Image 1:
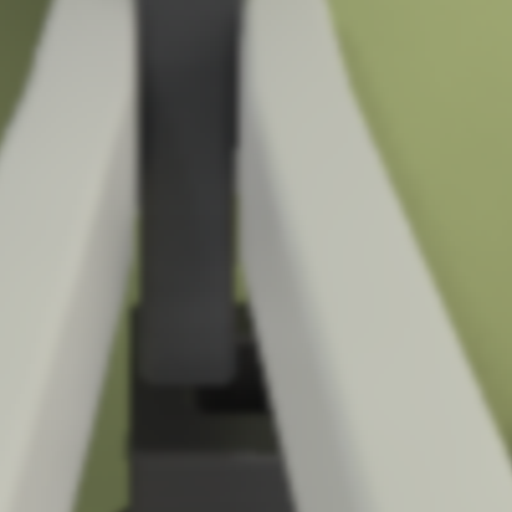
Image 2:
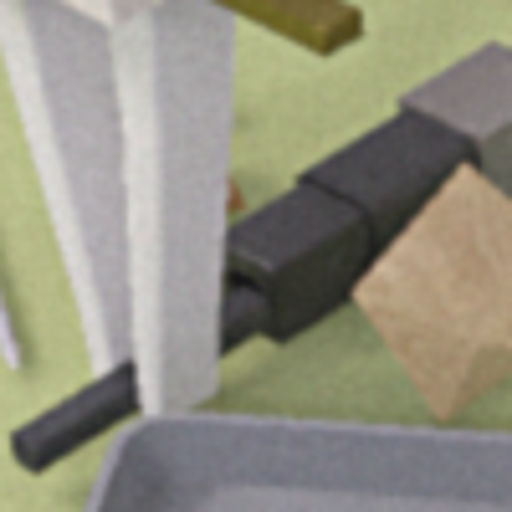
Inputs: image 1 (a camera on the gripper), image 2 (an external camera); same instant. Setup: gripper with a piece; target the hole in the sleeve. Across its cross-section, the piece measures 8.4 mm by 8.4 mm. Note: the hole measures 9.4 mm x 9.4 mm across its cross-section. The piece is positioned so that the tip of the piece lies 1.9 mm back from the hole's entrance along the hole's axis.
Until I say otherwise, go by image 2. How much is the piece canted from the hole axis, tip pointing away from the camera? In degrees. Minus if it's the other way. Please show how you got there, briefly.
If it were straight, the piece would be seen about 58° from end-on
It's seen about 57° from end-on
Its back end leans 58 - 57 = 1° nearer to the camera, so its tip points further from the camera
Answer: 1
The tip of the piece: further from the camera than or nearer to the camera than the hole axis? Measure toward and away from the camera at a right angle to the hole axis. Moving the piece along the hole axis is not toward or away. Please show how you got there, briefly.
Image 2: tip at (256, 308), hole at (246, 292)
Image 1: tip at (186, 352), hole at (243, 374)
Let g be the gap along the axis, d the offset away from image 2's camera, and s the offset downward in image 2
s ≈ 3.9 mm
In image 2 it looks -0.1 mm out along the axis: 0.84 g + 0.54 d = -0.1
In image 1 it looks -5.1 mm across the axis (right is positive): 0.7 d - 0.71 s = -5.1
Solving: g = 2.0 mm, d = -3.3 mm
Answer: Nearer
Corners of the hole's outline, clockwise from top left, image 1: (189, 338), (294, 339), (300, 411), (191, 411)
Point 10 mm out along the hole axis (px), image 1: (246, 287)
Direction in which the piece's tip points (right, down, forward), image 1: [0.03, 0.83, 0.55]
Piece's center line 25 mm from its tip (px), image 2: (172, 360)
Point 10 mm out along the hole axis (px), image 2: (213, 313)
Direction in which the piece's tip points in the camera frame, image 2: [0.67, -0.56, 0.49]
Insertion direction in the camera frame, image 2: [0.67, -0.56, 0.48]
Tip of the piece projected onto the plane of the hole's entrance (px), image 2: (262, 304)
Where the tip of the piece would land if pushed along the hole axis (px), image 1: (186, 369)
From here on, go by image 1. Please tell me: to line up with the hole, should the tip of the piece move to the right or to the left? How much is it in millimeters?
5.1 mm right
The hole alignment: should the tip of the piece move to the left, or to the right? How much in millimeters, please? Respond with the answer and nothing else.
5.1 mm right
